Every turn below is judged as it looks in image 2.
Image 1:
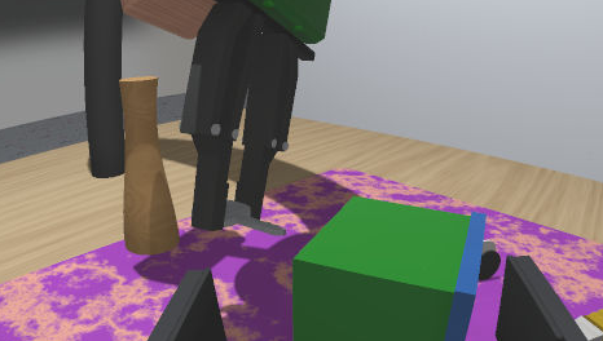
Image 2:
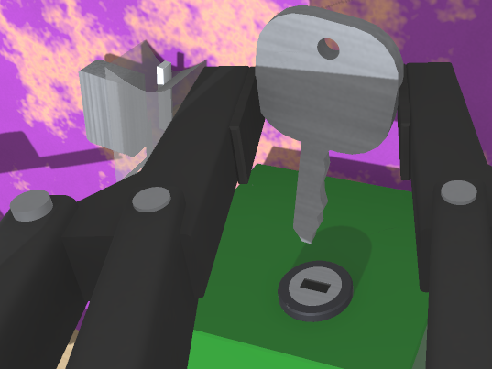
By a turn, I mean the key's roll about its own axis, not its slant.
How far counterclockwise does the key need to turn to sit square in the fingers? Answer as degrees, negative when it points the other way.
16
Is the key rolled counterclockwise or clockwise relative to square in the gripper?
Clockwise
